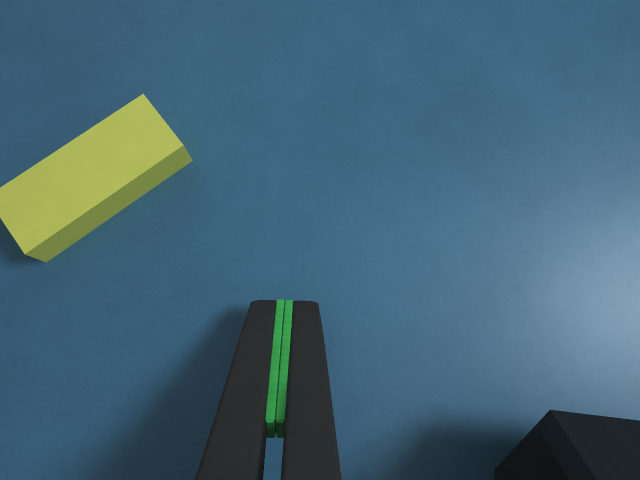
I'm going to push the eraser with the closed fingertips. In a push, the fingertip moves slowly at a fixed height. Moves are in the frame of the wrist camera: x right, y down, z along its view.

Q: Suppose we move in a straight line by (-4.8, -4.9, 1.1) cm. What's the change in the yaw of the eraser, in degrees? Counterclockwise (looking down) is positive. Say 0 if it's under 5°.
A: 37

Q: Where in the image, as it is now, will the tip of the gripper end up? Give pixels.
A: (124, 136)
